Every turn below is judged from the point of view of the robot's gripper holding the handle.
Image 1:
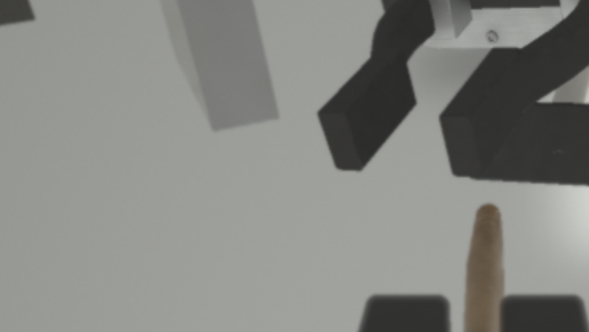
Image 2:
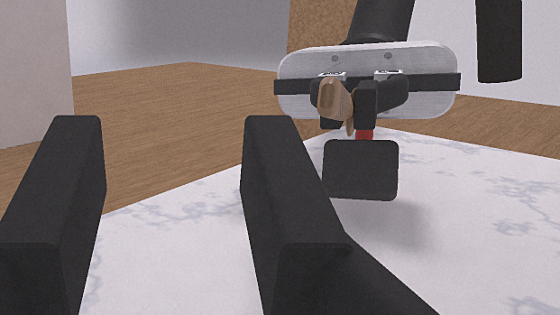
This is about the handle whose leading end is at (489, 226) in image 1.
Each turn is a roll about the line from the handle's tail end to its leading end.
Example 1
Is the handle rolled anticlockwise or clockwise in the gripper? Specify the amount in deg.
Anticlockwise, 6 degrees
